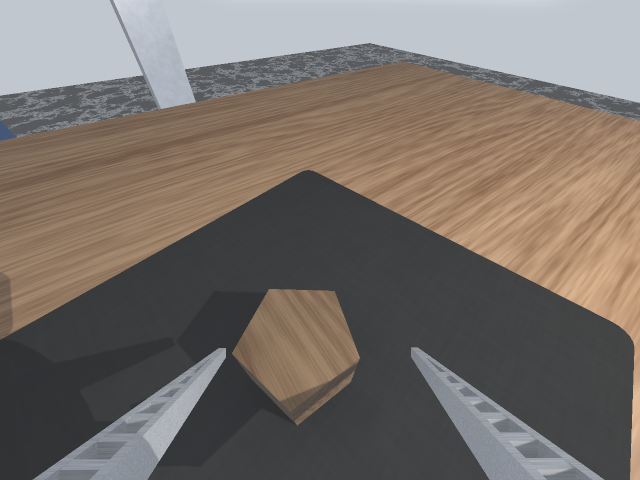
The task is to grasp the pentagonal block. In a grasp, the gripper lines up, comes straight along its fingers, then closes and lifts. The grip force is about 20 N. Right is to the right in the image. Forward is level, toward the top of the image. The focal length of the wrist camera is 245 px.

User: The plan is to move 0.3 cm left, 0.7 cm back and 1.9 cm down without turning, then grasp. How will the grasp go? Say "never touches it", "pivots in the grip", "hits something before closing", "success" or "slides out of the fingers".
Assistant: slides out of the fingers
